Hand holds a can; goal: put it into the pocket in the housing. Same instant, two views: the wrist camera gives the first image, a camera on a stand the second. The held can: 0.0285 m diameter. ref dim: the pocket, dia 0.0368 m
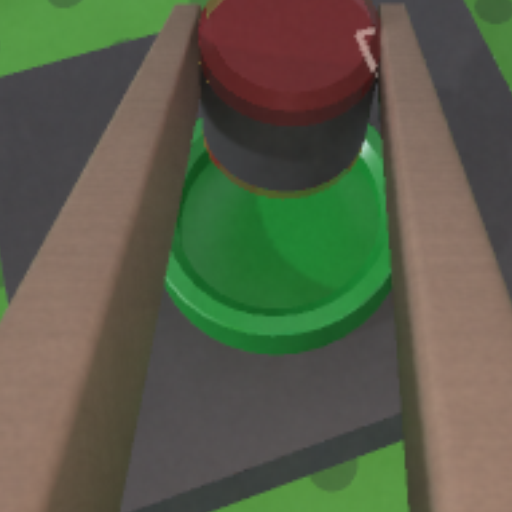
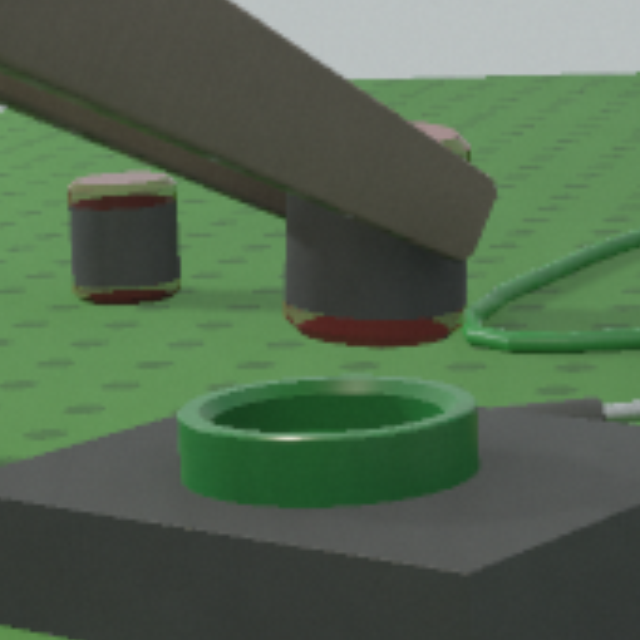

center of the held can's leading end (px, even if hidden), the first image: [283, 130]
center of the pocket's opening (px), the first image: [278, 203]
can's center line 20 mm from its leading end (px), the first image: [288, 67]
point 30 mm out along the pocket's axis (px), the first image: [270, 122]
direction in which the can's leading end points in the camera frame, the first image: [-0.07, 0.62, 0.78]
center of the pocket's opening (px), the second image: [326, 404]
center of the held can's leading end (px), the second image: [374, 329]
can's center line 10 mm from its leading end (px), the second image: [375, 267]
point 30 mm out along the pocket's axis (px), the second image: [317, 216]
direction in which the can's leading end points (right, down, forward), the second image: [-0.01, 0.98, 0.17]
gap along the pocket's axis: 11.0 mm
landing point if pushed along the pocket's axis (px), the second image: [377, 397]
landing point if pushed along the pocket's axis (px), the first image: [286, 159]
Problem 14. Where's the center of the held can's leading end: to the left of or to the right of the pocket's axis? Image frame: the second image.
right
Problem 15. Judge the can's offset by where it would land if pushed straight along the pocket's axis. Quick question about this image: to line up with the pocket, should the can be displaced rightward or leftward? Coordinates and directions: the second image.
It should be displaced leftward.
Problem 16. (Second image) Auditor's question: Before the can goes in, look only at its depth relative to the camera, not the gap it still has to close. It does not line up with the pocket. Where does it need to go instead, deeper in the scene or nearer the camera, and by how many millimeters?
Nearer the camera, 3.8 mm
